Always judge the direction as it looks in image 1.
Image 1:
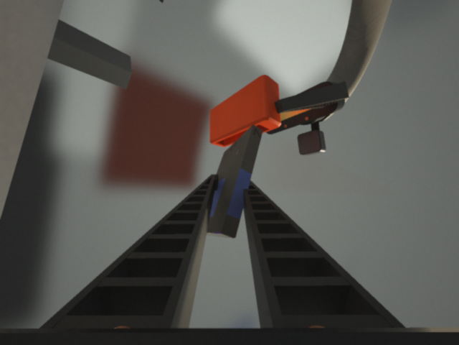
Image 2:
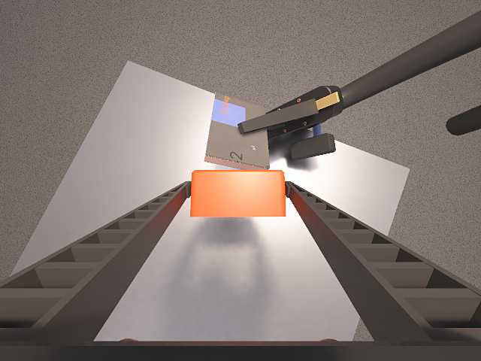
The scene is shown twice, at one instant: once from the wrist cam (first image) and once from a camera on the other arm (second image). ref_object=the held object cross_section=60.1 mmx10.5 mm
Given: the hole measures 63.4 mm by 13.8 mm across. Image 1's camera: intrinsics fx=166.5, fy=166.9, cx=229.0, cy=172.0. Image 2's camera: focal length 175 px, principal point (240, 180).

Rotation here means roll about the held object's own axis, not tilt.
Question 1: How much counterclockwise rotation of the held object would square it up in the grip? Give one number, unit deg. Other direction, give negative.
+27
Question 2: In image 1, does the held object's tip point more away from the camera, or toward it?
Away
